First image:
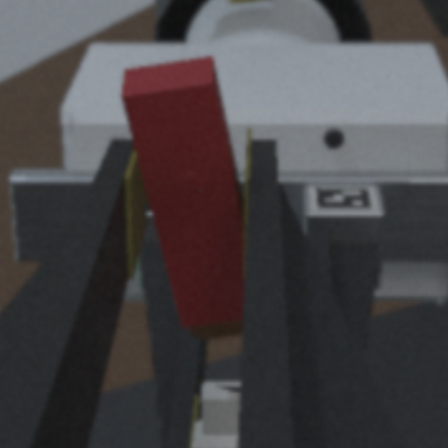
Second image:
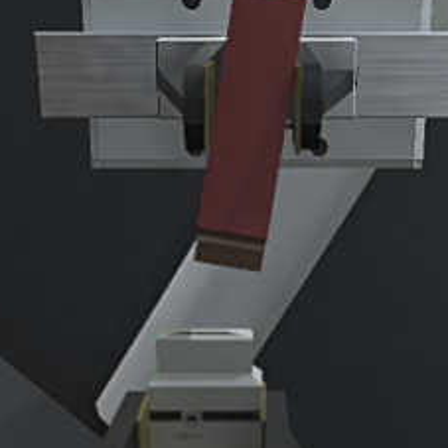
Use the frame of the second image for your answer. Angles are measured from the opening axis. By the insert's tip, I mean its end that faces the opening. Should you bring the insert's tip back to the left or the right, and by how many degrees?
The right, 10°
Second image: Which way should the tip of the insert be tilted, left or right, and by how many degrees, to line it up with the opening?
Right, 10 degrees
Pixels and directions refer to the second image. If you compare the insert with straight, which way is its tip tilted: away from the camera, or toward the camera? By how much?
Toward the camera, 16 degrees
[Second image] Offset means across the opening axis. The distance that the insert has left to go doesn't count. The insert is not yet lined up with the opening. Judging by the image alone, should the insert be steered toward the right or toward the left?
Toward the left
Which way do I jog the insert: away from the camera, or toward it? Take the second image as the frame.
toward
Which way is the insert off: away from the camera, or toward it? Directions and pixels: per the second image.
away
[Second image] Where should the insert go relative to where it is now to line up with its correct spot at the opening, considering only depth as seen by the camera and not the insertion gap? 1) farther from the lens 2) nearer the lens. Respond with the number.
2
